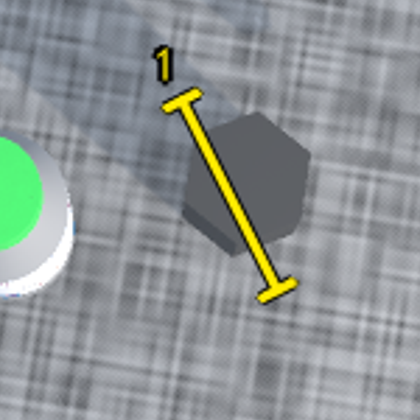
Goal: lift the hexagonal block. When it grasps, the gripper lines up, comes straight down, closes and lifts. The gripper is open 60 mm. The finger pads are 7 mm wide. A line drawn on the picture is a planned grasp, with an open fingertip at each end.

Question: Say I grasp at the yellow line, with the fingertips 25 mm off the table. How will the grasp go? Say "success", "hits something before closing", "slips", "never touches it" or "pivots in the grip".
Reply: success
